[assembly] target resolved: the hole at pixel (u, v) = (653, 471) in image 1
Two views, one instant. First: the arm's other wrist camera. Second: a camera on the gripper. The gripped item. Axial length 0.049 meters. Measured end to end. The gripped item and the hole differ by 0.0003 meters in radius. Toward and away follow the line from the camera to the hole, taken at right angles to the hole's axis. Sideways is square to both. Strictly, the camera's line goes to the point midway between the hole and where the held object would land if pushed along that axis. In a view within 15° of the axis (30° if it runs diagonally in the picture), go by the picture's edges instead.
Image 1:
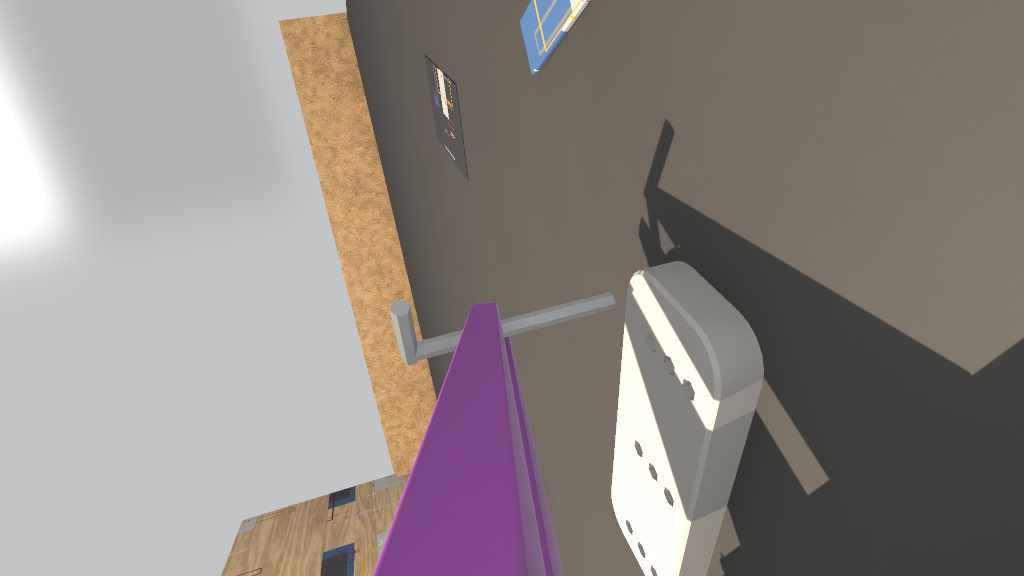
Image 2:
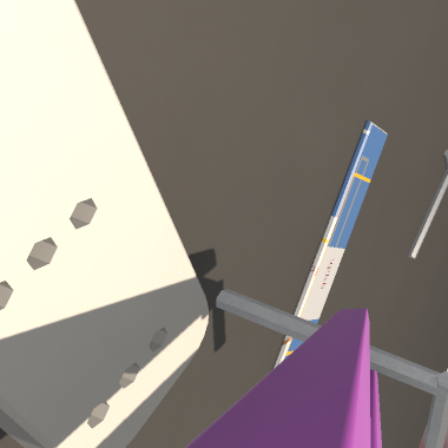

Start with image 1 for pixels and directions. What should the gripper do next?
Roll the gripped item 17 degrees counterclockwise, as seen from its tail end. Move the gripped item 40.8 mm toward the bottom of the picture and 18.3 mm to the far side. Then push it straight in.
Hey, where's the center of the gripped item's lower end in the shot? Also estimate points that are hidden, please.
[612, 299]
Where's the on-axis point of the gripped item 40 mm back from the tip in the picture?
[443, 344]
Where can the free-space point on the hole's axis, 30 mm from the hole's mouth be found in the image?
[538, 510]
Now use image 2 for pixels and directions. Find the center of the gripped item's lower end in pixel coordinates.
[221, 297]
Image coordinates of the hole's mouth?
[42, 253]
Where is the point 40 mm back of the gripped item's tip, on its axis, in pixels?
[408, 372]
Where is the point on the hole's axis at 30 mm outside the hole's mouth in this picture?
[238, 333]
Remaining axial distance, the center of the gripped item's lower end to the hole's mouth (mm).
3.0 mm
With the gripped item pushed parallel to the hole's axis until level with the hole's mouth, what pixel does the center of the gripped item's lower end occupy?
[207, 292]
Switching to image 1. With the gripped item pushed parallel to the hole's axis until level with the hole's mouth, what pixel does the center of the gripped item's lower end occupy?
[624, 296]
